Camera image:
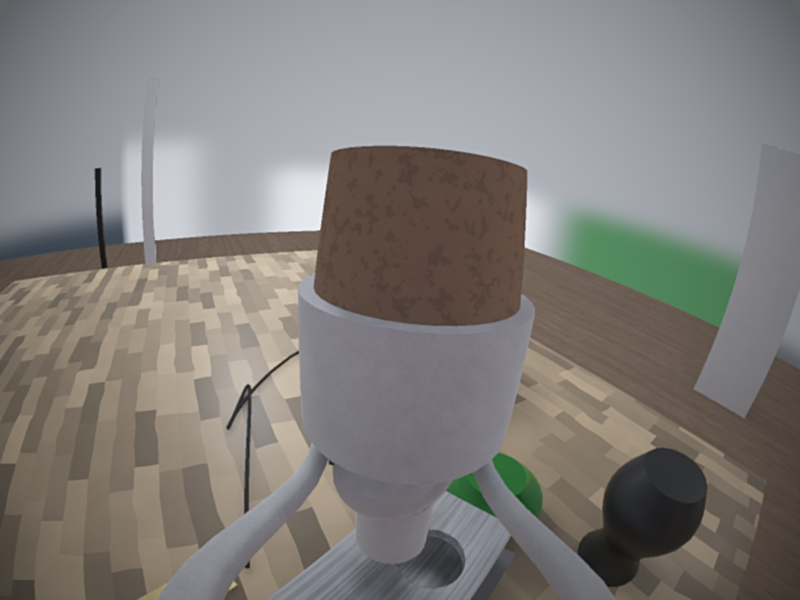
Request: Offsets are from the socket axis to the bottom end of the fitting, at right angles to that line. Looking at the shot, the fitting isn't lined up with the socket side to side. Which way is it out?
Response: Left
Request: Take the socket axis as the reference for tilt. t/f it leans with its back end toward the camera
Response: false
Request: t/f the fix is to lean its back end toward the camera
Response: true
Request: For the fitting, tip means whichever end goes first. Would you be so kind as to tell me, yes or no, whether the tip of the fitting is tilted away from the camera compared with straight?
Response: No
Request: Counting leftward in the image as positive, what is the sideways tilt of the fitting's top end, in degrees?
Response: 2.8°
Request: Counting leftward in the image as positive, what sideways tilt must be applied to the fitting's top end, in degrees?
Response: -2.8°
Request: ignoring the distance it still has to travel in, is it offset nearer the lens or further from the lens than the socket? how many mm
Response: nearer the lens, 5.8 mm
